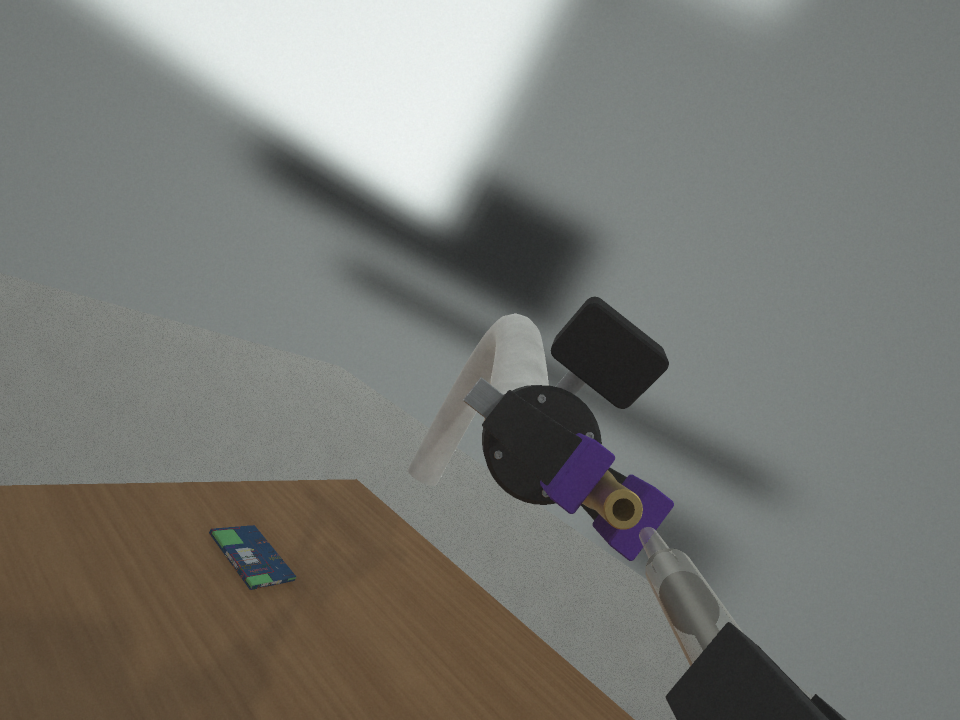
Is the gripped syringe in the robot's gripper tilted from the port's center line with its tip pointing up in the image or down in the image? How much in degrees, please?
up, 7 deg

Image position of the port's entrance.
(623, 509)

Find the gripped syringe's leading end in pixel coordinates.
(648, 535)

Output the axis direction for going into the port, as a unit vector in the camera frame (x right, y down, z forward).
[-0.04, 0.04, 1.00]

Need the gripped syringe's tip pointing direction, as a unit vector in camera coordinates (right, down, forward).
[0.08, -0.08, 0.99]

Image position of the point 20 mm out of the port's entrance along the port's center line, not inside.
(651, 532)

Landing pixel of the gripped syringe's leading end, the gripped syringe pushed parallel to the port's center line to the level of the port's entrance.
(631, 521)

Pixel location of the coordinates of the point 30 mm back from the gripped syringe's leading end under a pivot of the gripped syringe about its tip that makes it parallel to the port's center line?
(708, 586)

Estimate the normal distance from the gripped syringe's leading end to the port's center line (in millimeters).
4.1 mm

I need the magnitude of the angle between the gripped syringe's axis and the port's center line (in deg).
10 deg
